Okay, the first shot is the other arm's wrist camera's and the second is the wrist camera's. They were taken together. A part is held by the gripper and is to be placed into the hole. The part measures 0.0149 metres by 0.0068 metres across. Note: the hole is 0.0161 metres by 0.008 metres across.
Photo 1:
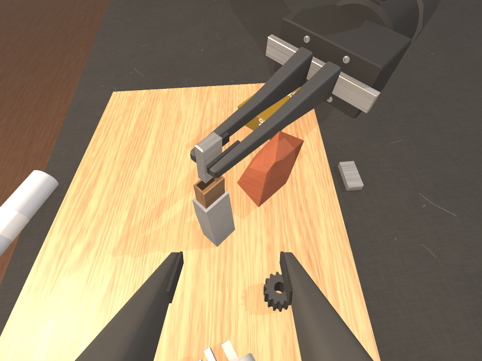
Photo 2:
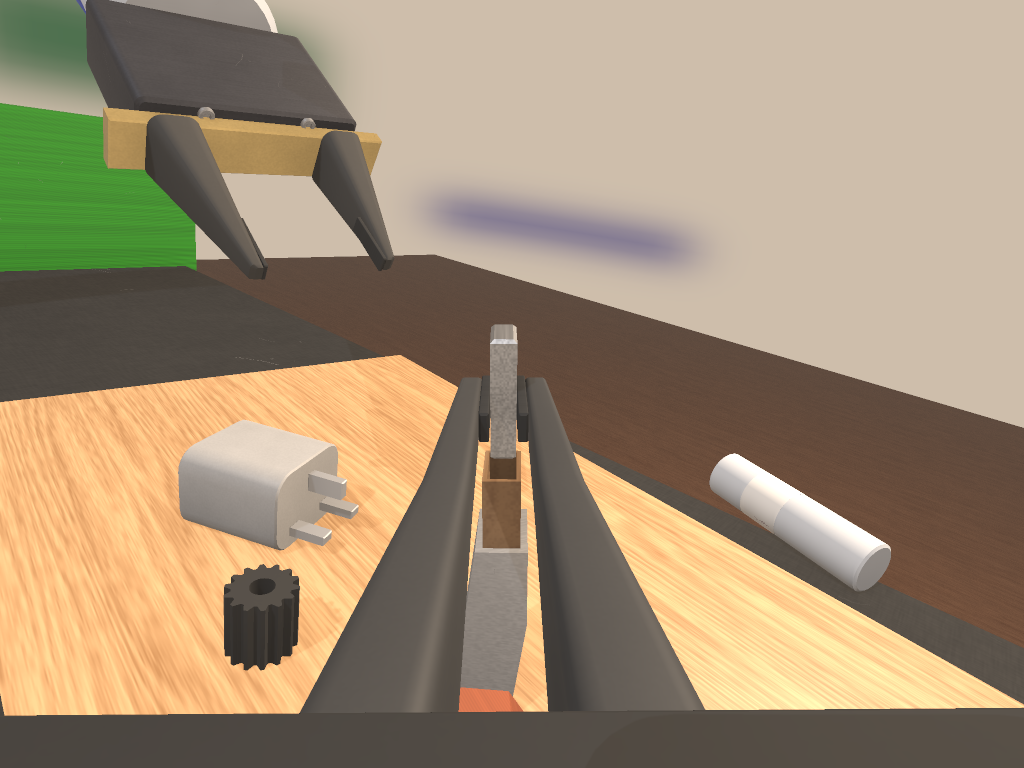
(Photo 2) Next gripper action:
Move the part 2 mm away from the camera. Then guide it straight in.
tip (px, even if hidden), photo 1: (210, 174)
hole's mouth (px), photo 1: (209, 181)
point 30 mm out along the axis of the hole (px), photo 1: (206, 154)
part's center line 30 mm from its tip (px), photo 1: (208, 144)
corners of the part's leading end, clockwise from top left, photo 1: (200, 178), (214, 166), (220, 170), (205, 182)
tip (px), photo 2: (503, 447)
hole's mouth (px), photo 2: (502, 465)
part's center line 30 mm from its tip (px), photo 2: (503, 343)
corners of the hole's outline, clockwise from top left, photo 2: (489, 452), (516, 452), (516, 479), (486, 479)
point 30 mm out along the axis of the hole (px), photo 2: (502, 364)
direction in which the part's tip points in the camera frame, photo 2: [-0.01, 0.93, 0.37]
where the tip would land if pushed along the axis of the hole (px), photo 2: (503, 468)
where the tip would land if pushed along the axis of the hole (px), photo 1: (210, 179)
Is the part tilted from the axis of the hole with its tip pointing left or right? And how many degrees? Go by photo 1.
left, 1 degree
